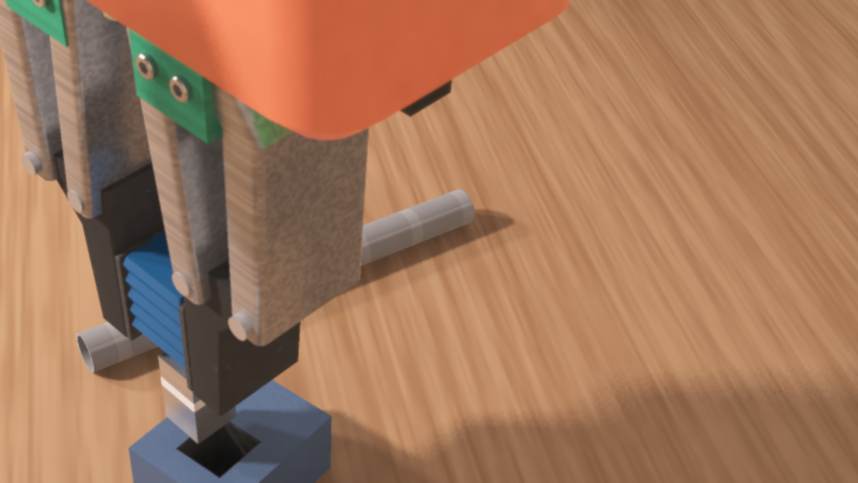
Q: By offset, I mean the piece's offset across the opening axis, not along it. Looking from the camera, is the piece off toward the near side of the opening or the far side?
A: Far side
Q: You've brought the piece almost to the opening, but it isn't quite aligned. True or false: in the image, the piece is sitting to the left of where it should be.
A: True
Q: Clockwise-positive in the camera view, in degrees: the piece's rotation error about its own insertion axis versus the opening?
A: 6°
